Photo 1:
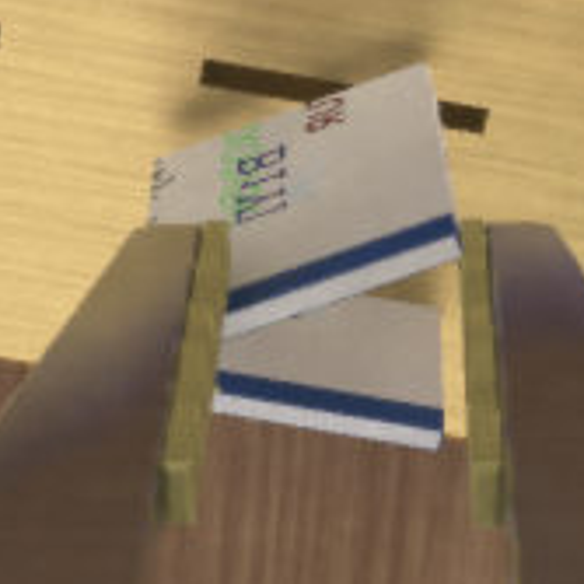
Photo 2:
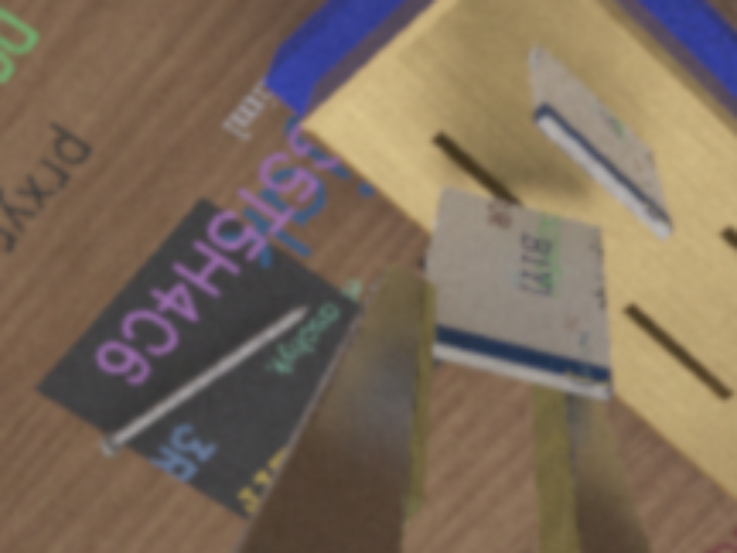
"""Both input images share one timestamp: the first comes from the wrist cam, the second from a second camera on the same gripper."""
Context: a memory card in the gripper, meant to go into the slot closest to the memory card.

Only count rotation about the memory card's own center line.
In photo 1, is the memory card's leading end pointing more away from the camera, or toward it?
Away

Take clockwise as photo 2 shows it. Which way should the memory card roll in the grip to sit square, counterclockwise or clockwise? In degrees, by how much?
Clockwise, 20 degrees
